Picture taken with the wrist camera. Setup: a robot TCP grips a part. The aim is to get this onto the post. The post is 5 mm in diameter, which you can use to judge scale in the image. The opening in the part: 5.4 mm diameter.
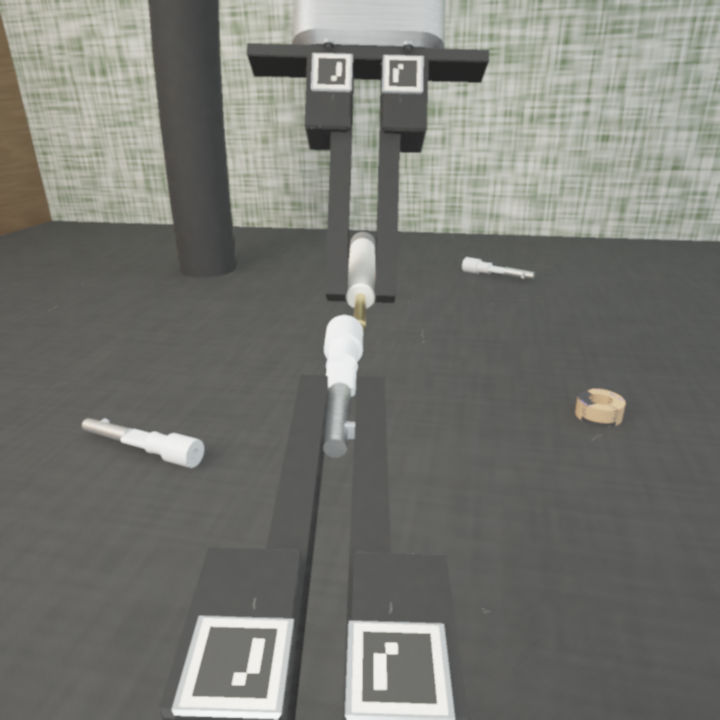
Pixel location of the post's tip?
(359, 326)
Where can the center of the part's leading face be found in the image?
(344, 331)
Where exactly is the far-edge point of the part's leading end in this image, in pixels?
(344, 347)
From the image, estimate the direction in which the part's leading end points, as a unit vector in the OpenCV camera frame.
[0.02, -0.50, 0.86]
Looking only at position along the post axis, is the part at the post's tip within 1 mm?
yes
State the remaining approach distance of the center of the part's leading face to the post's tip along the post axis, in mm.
0 mm
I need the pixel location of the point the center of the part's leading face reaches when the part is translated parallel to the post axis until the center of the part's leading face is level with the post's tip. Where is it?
(344, 330)
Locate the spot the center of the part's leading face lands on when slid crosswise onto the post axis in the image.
(359, 327)
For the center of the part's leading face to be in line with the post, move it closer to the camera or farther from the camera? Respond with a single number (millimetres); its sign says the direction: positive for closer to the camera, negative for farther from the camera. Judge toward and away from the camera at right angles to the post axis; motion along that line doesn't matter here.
+2
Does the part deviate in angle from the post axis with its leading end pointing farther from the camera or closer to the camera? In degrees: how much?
farther, 3°
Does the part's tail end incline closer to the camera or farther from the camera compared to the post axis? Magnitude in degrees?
closer, 3°
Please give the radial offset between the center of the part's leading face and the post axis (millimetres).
6 mm
